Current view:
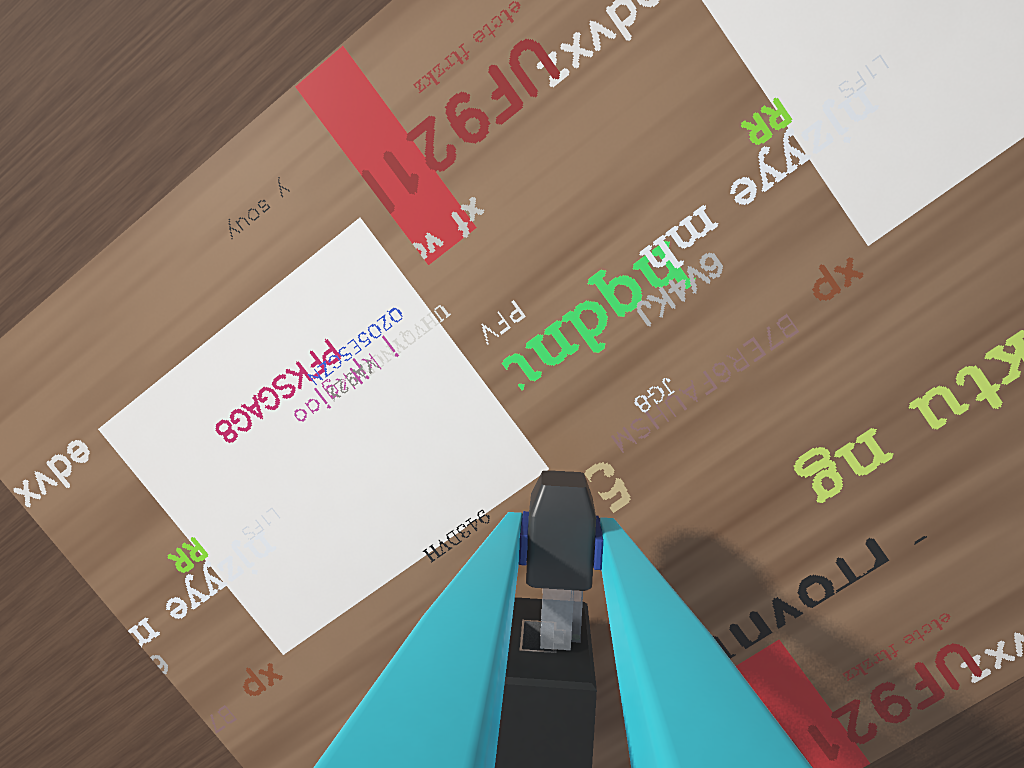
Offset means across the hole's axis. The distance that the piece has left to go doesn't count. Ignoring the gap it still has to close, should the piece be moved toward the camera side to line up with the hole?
No

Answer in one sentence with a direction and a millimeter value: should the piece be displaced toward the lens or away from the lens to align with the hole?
It should be displaced 1.4 mm away from the lens.

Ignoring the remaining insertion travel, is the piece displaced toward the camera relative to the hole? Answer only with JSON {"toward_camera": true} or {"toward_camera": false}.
{"toward_camera": true}

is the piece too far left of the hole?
no

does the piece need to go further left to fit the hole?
yes
